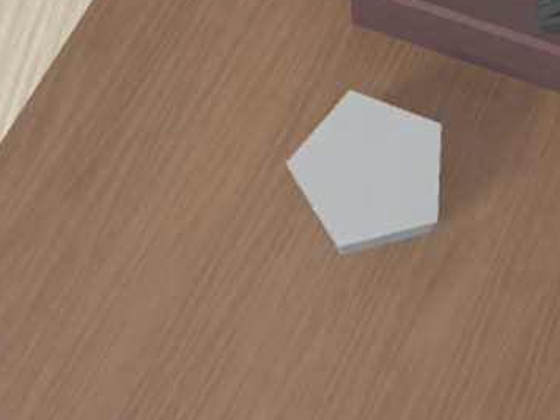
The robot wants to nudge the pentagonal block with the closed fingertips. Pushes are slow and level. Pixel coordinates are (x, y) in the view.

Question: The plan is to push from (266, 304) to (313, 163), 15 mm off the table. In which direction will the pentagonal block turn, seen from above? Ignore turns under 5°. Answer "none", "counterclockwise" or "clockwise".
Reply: clockwise
